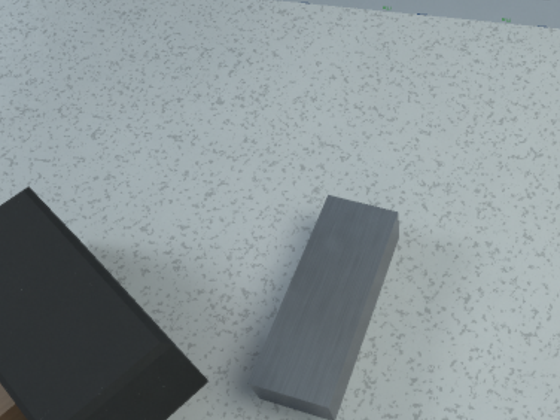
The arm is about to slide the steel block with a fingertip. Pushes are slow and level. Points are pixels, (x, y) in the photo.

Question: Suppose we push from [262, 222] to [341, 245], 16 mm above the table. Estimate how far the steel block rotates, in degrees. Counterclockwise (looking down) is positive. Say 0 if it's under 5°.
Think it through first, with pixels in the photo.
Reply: In the photo, it goes mostly right.
The center of mass is at [331, 302].
The push's line passes above the center of mass.
Pushing right, above the center of mass, turns it clockwise.
Answer: -22
